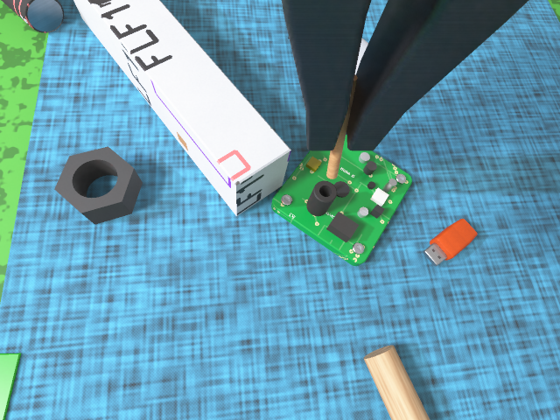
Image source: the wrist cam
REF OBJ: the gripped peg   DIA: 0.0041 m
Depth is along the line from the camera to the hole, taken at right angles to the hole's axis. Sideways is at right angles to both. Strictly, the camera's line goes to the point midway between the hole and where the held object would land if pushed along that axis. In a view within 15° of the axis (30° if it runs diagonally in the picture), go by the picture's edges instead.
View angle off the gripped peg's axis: 42 degrees

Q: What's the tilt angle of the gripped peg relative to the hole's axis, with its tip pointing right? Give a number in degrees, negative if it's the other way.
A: 12

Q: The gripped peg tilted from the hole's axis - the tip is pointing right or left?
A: Right

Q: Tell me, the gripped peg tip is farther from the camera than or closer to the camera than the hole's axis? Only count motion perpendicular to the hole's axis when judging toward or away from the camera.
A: Farther

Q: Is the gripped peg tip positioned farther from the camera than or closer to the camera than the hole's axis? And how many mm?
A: Farther, 4 mm
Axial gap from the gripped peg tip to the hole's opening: 7 mm

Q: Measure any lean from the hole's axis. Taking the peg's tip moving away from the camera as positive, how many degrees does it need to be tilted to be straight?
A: 10°

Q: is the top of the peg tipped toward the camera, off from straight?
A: no
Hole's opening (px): (325, 191)
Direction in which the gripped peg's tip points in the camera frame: [0.00, 0.58, 0.81]
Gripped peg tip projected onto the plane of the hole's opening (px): (327, 182)
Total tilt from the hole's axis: 16 degrees
